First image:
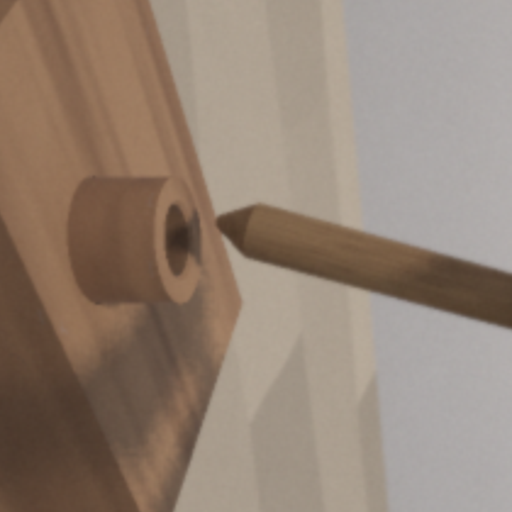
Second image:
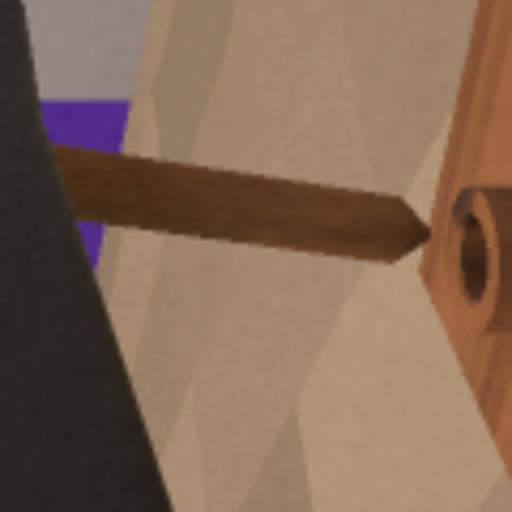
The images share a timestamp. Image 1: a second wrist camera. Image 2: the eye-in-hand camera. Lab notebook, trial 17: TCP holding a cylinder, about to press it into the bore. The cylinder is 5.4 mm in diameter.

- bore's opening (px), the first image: [179, 240]
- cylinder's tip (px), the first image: [217, 220]
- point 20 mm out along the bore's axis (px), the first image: [402, 239]
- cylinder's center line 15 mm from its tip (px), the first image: [378, 264]
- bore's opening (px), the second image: [471, 260]
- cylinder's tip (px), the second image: [427, 235]
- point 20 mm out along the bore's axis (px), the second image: [216, 264]
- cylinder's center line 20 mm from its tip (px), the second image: [199, 201]
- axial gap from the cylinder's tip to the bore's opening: 3 mm
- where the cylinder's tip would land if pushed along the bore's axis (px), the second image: [460, 234]
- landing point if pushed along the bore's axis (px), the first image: [188, 220]
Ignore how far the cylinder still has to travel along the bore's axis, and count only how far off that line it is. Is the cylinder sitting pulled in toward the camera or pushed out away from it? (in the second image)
Pushed out away from the camera, 2 mm.
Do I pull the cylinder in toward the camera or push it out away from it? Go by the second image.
Pull it in toward the camera, 2 mm.
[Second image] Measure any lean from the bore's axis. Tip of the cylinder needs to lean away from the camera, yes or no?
No
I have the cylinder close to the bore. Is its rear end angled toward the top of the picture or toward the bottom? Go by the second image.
Top
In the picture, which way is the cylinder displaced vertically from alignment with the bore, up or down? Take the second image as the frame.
Up
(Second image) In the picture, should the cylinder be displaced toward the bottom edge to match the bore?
Yes
